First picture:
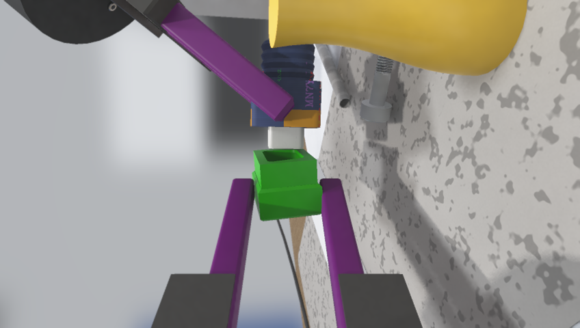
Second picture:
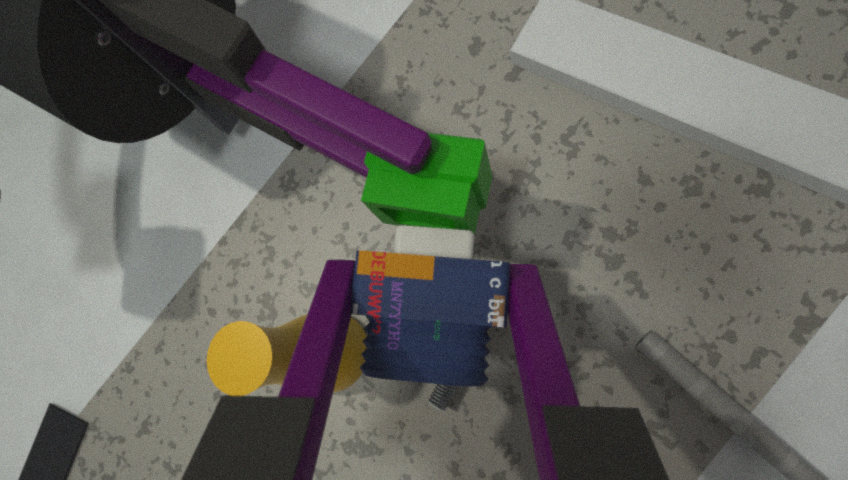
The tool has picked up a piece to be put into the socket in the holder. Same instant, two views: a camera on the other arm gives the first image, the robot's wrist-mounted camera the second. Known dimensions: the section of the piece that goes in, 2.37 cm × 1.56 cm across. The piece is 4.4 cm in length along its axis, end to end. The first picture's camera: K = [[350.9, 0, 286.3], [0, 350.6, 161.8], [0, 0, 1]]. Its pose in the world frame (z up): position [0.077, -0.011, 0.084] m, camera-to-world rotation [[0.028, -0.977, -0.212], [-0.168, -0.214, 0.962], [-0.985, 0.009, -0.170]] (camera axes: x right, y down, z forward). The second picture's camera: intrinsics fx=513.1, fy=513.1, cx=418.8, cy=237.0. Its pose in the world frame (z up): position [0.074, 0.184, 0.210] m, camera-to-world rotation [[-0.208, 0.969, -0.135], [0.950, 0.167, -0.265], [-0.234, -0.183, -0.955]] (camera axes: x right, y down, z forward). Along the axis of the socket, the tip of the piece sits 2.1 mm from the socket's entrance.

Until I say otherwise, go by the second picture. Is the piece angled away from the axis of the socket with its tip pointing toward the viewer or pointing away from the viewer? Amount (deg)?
Toward, 3°

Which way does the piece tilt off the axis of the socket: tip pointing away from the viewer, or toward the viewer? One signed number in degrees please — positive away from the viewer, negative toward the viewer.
-3

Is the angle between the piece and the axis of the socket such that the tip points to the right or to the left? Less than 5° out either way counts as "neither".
Left

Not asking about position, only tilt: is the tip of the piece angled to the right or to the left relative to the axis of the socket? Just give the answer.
Left

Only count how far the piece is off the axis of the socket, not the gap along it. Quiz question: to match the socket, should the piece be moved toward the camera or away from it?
Toward it

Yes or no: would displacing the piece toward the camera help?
Yes

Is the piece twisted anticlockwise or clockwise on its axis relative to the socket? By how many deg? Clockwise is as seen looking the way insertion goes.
Clockwise, 12°

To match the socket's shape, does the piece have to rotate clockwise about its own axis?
No

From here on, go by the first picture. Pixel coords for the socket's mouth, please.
(282, 154)

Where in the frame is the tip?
(286, 147)

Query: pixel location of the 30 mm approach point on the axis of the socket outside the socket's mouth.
(278, 86)

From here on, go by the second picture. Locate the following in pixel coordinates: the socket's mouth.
(419, 220)

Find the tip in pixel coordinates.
(435, 232)

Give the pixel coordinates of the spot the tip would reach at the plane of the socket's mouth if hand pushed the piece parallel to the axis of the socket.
(436, 225)

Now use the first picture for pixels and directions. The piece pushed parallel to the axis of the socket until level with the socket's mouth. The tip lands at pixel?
(286, 152)

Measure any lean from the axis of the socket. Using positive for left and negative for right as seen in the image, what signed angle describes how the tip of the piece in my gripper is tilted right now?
4°
